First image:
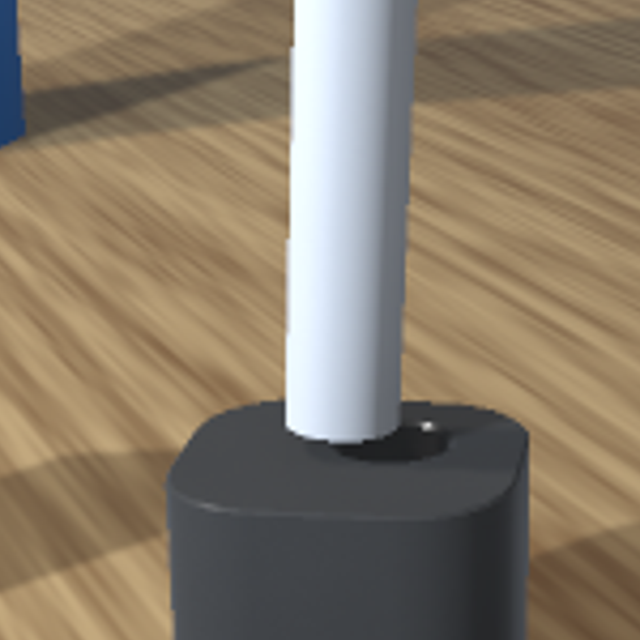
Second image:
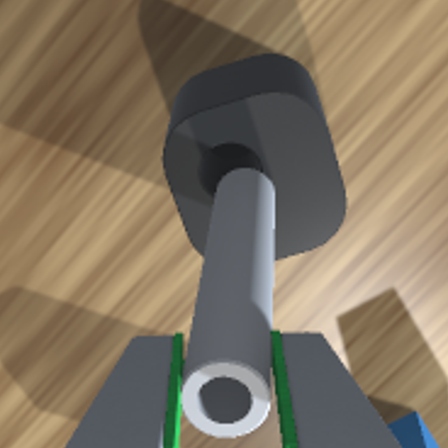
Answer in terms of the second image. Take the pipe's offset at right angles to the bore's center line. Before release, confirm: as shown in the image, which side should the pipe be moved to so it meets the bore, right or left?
Left
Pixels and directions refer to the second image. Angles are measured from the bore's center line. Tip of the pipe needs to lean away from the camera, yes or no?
No
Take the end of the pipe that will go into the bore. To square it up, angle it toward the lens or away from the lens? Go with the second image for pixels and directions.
Toward the lens
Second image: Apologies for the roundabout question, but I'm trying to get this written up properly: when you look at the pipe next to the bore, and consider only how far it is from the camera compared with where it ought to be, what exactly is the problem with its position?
It's too far from the camera
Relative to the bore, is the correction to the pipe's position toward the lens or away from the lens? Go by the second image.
Toward the lens
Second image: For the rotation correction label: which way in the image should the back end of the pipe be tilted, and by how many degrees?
Right, 2.2°
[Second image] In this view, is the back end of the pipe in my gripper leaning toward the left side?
Yes
